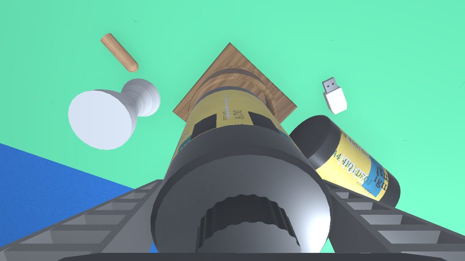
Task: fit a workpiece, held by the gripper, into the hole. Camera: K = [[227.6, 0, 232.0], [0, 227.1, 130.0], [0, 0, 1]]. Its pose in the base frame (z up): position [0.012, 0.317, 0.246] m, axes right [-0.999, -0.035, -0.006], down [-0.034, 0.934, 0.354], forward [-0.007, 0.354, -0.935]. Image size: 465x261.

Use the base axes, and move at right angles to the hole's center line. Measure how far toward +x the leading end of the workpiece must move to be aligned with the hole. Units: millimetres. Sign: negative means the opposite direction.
-2.9

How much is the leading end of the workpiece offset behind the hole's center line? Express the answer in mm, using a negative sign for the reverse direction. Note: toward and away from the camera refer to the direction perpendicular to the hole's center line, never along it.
0.0

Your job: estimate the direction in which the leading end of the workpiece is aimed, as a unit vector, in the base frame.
[0.06, 0.00, -1.00]

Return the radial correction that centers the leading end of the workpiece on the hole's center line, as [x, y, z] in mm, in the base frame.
[-2.9, 0.0, 0.0]

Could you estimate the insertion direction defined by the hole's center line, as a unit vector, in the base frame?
[0.00, 0.00, -1.00]

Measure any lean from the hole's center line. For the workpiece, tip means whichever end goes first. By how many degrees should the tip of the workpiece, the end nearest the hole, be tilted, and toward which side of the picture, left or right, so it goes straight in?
4° to the right

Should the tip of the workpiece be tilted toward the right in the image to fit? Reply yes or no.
yes

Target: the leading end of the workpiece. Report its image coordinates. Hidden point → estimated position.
(229, 126)

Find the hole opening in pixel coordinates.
(233, 118)

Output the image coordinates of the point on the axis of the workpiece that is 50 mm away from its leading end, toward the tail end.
(233, 154)

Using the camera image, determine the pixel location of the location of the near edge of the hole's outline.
(234, 79)

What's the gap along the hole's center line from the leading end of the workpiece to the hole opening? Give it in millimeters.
Unclear from this far: probably 6 to 26 mm. A closer look would help.

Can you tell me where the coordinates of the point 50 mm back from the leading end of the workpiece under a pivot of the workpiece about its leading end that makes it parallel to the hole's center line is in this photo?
(227, 154)

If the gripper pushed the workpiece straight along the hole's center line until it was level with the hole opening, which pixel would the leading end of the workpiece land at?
(229, 118)
